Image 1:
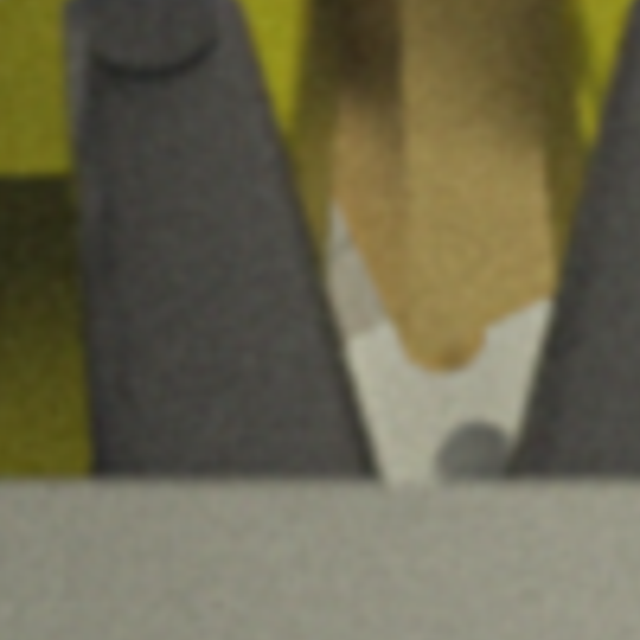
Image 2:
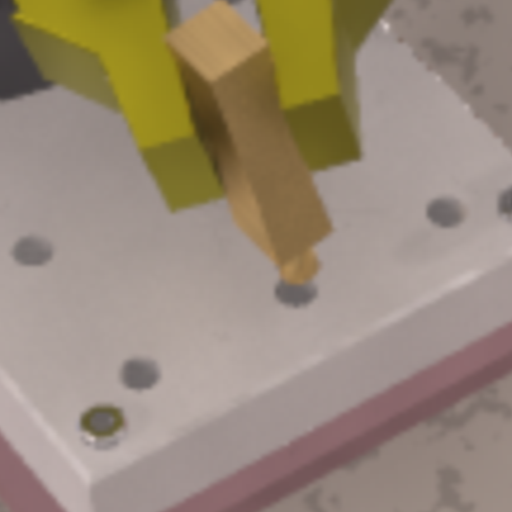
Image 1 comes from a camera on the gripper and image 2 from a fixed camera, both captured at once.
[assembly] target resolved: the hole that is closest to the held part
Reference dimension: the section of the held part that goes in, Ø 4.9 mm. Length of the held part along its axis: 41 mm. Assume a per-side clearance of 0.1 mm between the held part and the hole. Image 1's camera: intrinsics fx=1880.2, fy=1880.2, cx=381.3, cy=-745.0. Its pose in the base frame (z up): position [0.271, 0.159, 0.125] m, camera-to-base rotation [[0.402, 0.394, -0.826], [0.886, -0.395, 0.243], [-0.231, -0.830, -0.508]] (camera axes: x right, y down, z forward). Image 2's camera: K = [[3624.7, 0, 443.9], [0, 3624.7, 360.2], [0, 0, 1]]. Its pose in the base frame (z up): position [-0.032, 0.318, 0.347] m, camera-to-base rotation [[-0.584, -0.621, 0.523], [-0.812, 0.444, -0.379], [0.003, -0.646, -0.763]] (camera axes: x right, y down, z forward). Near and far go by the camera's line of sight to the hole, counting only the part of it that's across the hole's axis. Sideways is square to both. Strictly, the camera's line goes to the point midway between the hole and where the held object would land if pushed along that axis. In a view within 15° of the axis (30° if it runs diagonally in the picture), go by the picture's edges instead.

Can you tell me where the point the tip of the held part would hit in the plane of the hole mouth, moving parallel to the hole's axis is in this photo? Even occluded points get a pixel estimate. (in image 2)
(301, 311)

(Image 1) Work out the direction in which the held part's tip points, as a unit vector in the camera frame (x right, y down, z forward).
[0.03, 0.85, 0.52]

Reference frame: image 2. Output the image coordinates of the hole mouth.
(296, 291)

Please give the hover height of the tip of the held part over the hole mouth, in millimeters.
7.7

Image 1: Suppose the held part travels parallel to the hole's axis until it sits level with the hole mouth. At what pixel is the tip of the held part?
(471, 404)

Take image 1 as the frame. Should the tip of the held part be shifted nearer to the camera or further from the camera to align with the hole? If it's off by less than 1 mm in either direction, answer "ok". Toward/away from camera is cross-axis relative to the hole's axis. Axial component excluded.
Nearer

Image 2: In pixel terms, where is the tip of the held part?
(299, 269)

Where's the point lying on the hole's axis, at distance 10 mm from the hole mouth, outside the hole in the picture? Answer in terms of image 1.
(435, 373)

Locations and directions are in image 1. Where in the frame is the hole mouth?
(475, 469)

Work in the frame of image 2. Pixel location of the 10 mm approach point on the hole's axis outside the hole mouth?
(293, 235)

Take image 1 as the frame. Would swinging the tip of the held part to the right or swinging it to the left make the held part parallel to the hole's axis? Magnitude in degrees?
11° right

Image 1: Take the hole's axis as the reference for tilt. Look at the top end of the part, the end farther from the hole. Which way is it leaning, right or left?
Right

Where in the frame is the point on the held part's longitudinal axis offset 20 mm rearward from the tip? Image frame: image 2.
(260, 161)

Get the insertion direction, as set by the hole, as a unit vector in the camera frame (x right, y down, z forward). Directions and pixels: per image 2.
[0.00, 0.65, 0.76]

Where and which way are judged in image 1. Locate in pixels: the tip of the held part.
(442, 330)

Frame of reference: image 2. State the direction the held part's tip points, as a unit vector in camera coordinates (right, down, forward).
[0.20, 0.60, 0.78]

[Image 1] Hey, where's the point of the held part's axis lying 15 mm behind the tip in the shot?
(439, 162)
